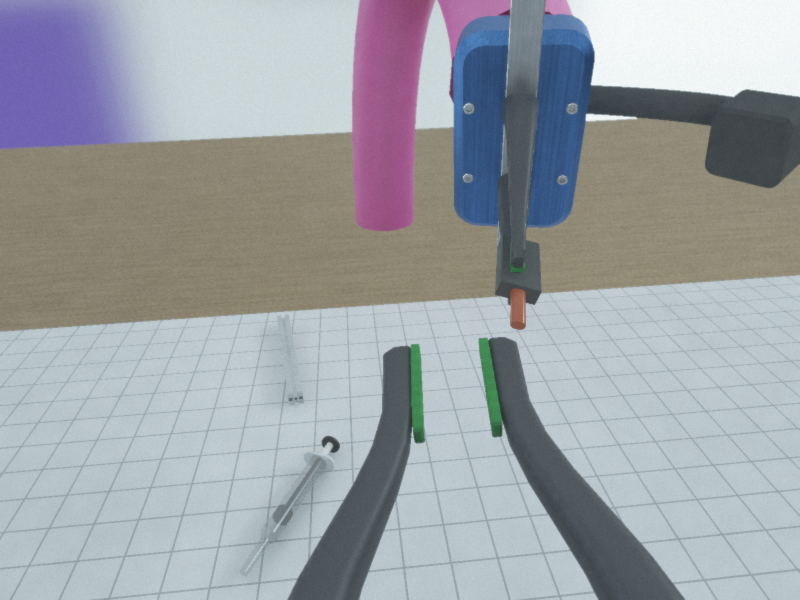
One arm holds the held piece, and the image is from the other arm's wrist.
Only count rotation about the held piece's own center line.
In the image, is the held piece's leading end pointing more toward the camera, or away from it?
toward
